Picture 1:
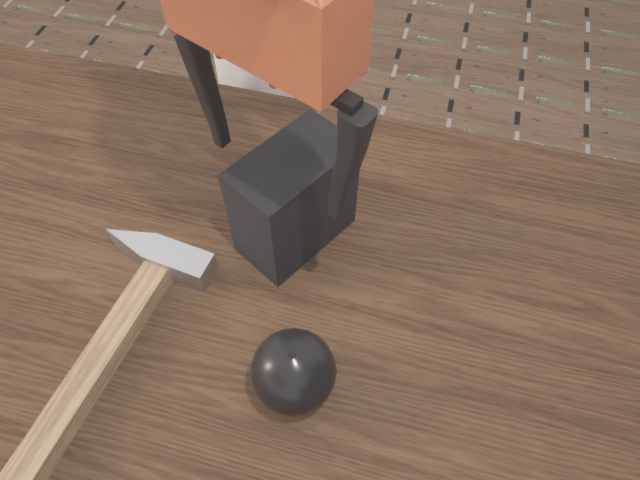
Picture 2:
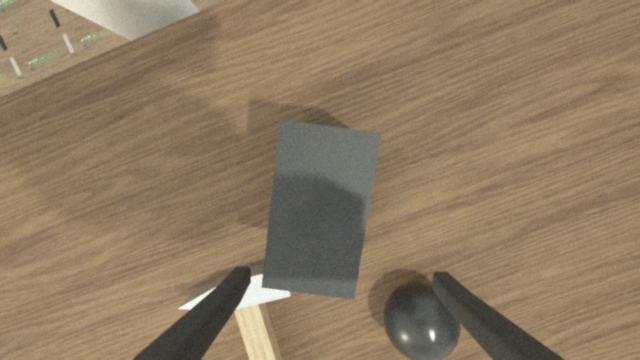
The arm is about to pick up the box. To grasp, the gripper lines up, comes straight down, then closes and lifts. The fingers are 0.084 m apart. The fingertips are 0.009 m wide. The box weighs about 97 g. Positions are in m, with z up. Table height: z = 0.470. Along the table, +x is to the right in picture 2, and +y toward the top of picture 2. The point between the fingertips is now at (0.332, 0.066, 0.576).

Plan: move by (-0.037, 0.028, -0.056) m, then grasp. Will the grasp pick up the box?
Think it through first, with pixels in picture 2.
Open fingertips: (211, 194) and (343, 197)
Their height above the table: 0.050 m
Way in: a finger hits the box at (352, 205).
Answer: No.

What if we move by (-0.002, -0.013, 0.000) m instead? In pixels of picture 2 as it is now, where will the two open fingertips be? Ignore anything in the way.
(248, 301) and (427, 306)

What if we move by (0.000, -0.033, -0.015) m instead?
(259, 322) and (419, 326)

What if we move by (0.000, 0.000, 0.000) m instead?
(250, 276) and (432, 281)

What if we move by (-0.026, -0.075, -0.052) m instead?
(234, 346) and (360, 349)
